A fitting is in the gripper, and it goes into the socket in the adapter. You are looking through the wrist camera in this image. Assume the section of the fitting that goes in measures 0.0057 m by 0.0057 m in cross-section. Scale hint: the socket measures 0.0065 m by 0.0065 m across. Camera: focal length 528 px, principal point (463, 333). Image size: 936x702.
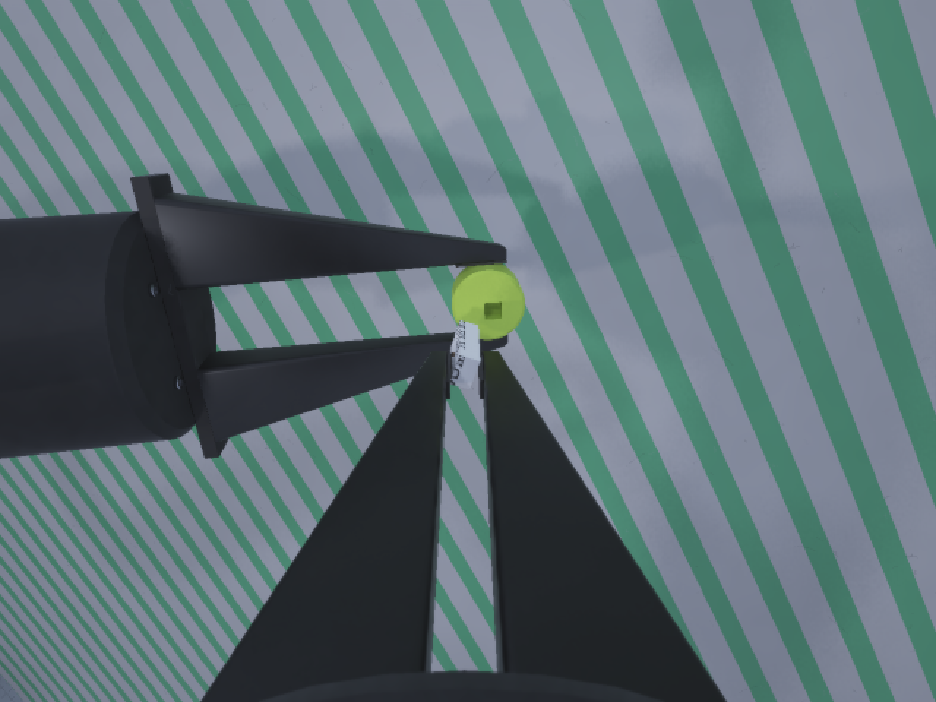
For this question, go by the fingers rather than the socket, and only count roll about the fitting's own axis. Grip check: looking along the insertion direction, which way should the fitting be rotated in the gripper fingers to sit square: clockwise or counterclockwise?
Counterclockwise
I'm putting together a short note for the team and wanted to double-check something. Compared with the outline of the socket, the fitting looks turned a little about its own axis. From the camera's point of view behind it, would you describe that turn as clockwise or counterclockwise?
Clockwise
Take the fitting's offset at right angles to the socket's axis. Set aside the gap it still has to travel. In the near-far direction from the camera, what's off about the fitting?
It's too far from the camera.
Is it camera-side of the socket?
No.
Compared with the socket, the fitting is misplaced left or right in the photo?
Left
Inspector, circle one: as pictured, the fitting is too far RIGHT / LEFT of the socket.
Left
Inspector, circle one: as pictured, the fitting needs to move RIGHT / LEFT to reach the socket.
Right
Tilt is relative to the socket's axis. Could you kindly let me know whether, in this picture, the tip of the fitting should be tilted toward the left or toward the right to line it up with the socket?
The tip should be tilted toward the left.
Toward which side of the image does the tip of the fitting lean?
Right
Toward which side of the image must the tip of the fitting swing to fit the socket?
Left
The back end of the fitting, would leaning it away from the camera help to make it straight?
No
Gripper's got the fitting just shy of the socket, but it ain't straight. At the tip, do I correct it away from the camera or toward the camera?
Away
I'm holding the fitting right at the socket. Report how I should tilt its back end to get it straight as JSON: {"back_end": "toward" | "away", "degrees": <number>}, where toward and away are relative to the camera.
{"back_end": "toward", "degrees": 5}
